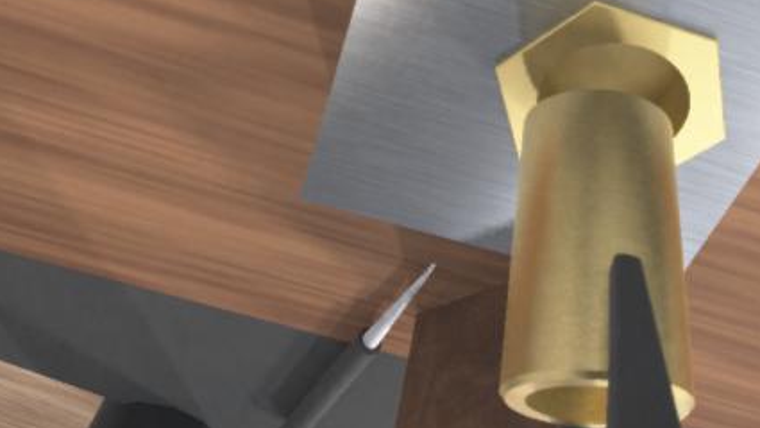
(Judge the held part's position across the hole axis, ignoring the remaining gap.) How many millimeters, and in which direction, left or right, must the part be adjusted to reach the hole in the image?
4 mm, right

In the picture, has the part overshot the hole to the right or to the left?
It has overshot to the left.

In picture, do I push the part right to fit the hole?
Yes

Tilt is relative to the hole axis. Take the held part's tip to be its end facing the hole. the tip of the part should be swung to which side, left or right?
left

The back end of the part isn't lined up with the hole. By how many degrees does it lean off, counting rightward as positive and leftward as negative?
-4°

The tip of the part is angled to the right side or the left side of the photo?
It is angled to the right side.

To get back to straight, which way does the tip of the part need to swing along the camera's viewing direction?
Away from the camera

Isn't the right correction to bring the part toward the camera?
No

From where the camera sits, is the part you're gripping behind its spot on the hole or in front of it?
In front
